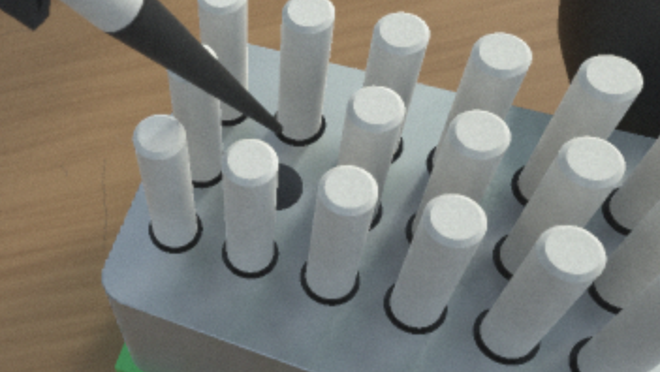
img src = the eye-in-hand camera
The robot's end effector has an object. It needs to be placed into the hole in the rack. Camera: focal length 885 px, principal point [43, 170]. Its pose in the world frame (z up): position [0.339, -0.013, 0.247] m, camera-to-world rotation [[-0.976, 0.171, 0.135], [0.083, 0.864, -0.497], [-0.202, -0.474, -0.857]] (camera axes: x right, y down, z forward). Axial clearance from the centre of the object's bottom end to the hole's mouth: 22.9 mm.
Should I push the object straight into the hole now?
No. Tilt the object's back end 28 degrees right and 8 degrees away from the camera, pivoting on its bottom. Then guide it straight in.
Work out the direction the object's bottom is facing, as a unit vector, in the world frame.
[-0.49, 0.00, -0.87]
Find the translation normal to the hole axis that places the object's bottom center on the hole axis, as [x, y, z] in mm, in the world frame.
[0.3, 0.6, 0.0]
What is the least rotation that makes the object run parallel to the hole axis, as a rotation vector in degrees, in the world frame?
[0, -29, 0]
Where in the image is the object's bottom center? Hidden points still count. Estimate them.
[278, 129]
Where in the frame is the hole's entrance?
[275, 186]
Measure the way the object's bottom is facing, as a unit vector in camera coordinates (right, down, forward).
[0.65, 0.33, 0.68]
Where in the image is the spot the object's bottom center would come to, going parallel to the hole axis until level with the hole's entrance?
[276, 183]
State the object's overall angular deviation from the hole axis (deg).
29
